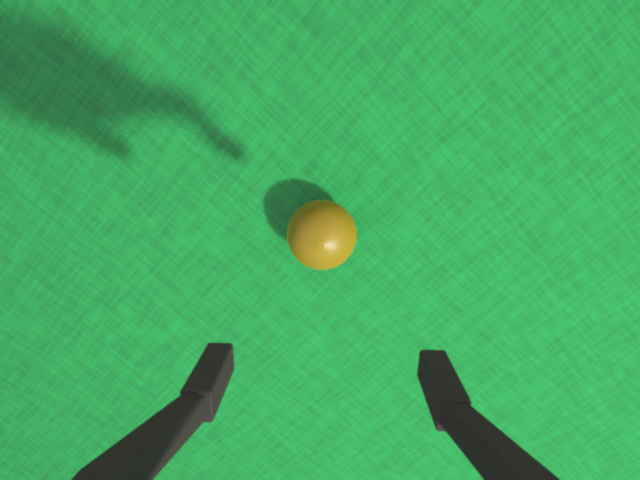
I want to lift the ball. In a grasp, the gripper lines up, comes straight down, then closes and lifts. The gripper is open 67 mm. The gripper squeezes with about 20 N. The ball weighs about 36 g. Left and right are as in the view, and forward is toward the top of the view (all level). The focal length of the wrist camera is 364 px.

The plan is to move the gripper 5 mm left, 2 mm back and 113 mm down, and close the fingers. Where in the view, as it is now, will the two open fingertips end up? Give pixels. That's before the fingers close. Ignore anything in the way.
(270, 258) and (371, 260)

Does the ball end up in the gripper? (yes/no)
no

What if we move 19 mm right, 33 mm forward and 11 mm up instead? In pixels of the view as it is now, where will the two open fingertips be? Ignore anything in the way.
(277, 285) and (496, 291)
